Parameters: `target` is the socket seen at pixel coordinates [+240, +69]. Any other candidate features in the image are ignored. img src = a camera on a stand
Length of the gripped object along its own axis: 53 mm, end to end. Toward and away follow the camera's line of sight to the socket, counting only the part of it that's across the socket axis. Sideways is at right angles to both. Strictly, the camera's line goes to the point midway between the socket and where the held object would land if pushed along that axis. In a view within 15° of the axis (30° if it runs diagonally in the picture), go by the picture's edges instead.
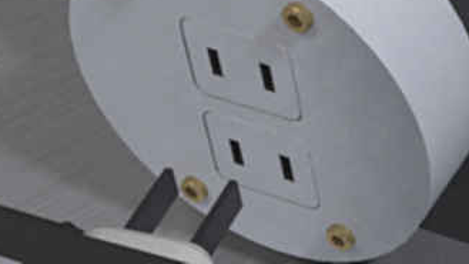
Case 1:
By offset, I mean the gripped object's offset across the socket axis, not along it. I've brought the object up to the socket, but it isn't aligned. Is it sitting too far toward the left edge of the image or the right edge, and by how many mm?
The right edge, 9.3 mm
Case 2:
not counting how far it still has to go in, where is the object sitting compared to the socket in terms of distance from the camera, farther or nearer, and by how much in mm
nearer, 18.4 mm
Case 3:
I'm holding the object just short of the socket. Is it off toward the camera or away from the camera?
It's off toward the camera.
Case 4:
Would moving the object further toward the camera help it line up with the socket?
No
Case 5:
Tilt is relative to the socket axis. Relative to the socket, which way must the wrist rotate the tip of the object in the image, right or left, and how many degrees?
Right, 6 degrees
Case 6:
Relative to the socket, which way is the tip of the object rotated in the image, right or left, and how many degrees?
Left, 6 degrees
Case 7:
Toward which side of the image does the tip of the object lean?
Left
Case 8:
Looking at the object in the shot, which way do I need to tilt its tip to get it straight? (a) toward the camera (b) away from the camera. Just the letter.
a
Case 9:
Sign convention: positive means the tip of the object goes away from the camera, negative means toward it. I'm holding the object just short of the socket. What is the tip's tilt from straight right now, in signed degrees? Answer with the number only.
5
